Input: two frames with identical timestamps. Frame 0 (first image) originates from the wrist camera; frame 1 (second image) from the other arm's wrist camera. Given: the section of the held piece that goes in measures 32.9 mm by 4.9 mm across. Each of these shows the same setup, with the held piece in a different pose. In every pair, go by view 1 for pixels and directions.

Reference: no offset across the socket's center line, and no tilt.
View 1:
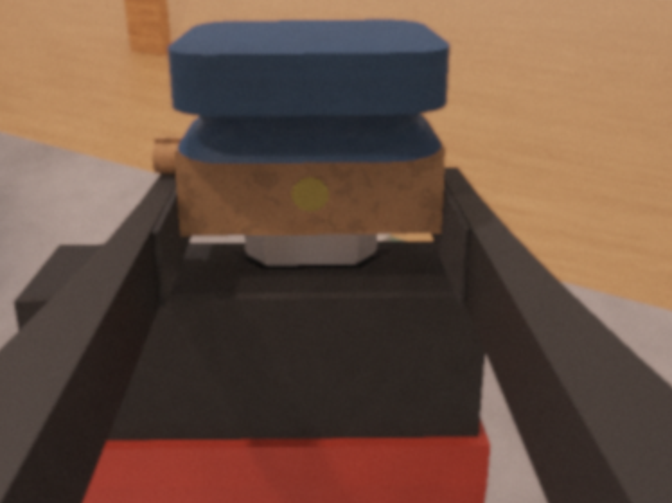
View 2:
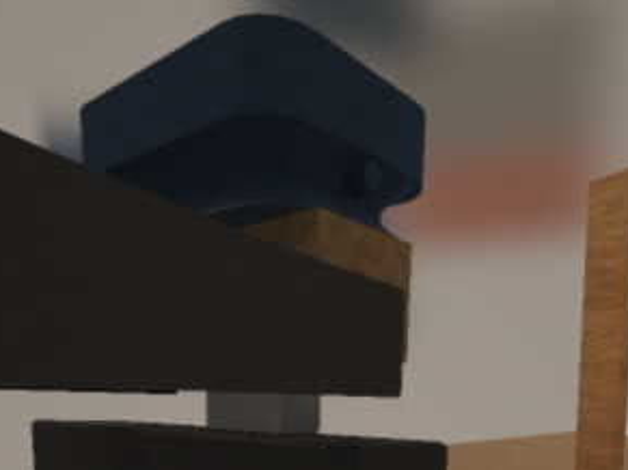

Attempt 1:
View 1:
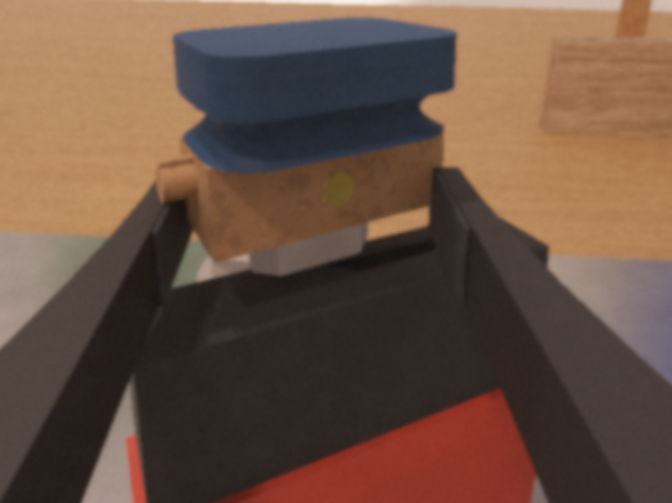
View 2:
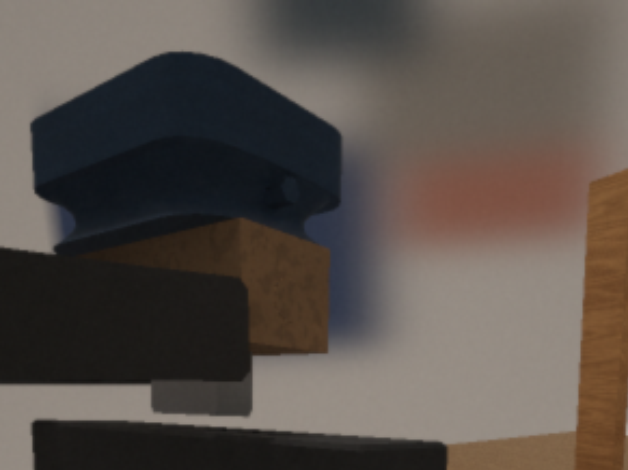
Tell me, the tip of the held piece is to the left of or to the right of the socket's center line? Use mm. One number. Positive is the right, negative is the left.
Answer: -18.8
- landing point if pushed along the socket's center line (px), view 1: (316, 269)
